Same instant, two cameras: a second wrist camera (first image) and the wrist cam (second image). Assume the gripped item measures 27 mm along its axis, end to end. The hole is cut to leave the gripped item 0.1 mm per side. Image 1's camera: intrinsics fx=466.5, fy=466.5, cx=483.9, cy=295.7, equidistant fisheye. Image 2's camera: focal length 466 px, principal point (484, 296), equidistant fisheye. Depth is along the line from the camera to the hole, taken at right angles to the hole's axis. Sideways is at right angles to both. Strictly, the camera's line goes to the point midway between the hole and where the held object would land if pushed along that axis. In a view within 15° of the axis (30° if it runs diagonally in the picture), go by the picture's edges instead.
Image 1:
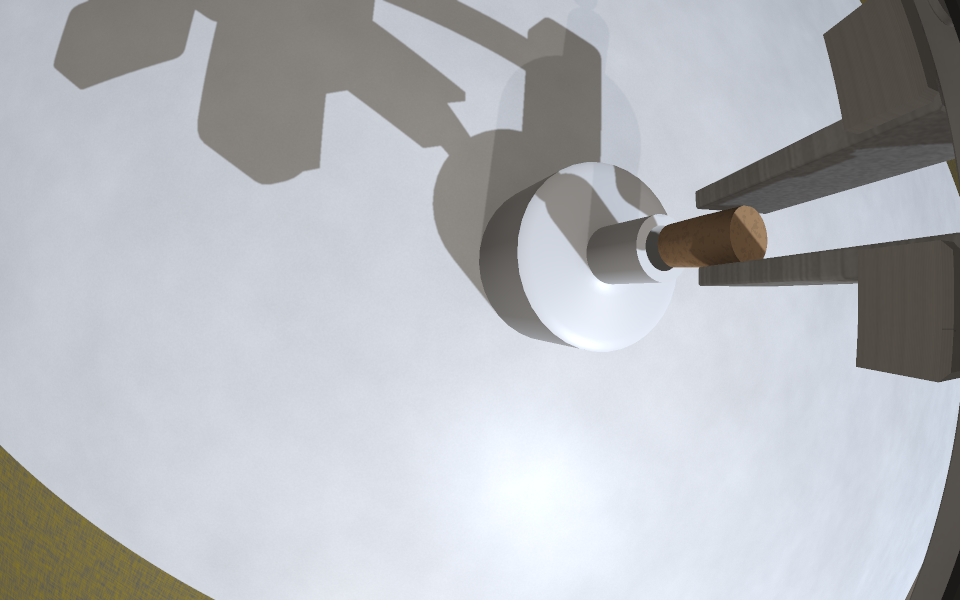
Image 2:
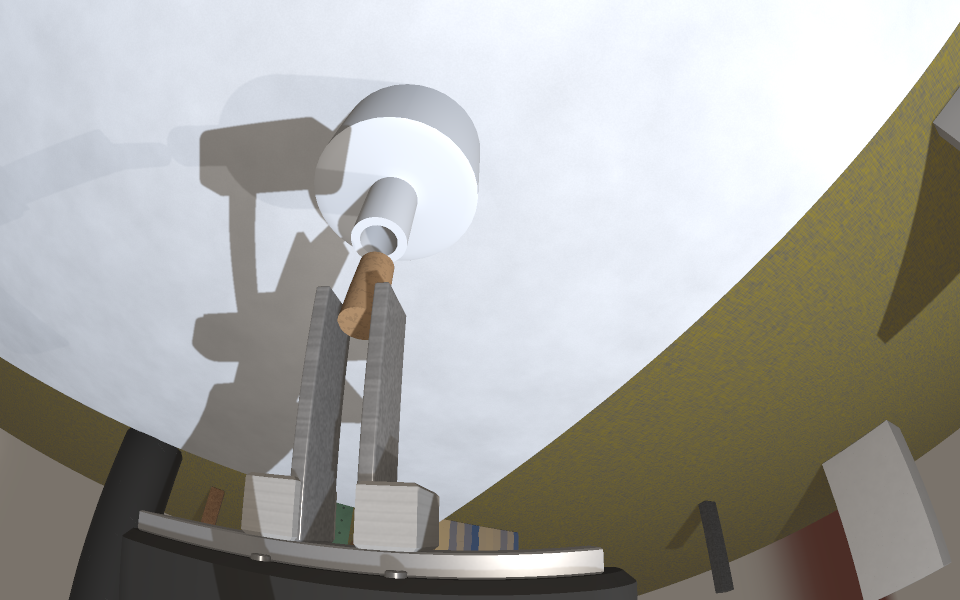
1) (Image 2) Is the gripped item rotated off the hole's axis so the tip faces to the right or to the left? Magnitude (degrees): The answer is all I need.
0.0 degrees
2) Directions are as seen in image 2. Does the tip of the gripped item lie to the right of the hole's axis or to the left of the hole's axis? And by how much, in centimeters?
right, 0.2 cm
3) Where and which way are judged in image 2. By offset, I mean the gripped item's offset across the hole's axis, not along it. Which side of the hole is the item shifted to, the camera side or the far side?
The far side, 3 mm.
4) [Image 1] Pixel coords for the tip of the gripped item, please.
(674, 245)
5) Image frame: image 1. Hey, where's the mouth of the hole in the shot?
(663, 248)
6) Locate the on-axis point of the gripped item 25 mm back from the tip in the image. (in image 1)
(744, 236)
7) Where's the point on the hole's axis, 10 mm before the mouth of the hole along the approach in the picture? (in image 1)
(686, 245)
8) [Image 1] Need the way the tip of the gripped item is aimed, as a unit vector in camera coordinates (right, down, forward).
[-0.31, 0.00, 0.95]
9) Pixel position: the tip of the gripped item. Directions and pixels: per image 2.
(376, 265)
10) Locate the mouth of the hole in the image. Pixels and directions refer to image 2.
(378, 241)
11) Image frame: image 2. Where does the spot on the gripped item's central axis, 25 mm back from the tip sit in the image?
(361, 320)
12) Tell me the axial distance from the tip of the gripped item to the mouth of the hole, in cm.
0.9 cm
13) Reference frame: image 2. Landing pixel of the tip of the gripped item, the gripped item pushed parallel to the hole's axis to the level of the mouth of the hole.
(381, 249)
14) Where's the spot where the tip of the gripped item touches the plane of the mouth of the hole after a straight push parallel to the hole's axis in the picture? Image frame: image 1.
(653, 248)
